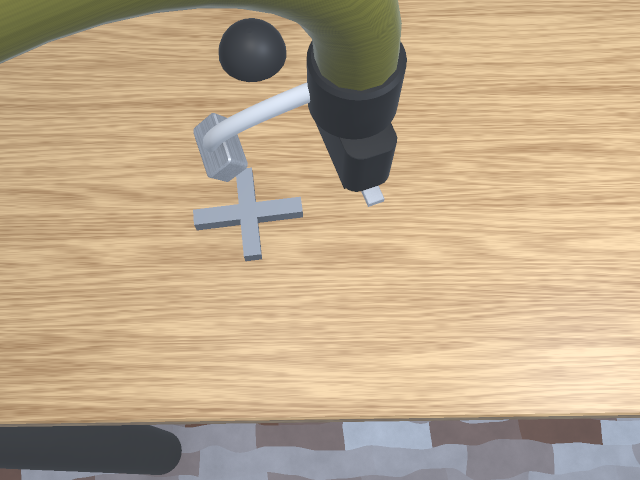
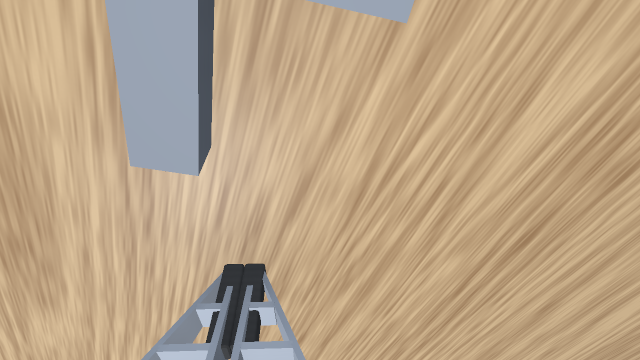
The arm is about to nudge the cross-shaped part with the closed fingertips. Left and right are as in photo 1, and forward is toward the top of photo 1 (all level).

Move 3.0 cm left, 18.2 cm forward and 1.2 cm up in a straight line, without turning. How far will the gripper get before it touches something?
All the way
